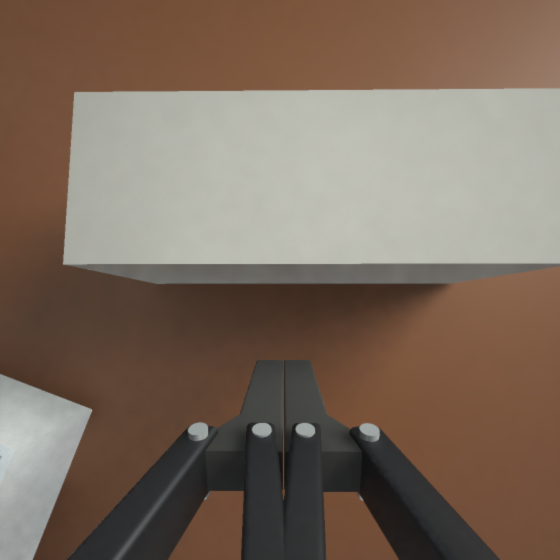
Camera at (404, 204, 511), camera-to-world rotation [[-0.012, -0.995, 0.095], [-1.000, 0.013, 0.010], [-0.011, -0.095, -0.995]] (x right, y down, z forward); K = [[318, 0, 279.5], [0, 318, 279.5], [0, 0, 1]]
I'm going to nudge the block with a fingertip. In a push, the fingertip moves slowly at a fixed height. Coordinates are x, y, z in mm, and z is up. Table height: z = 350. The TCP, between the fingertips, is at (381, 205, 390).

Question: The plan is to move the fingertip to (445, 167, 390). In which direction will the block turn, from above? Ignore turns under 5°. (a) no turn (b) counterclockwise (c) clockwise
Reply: b

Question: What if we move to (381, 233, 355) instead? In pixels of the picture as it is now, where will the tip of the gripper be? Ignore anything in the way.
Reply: (224, 359)

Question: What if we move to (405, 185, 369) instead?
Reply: (327, 308)

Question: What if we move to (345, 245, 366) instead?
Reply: (191, 448)

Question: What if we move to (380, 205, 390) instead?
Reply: (283, 376)
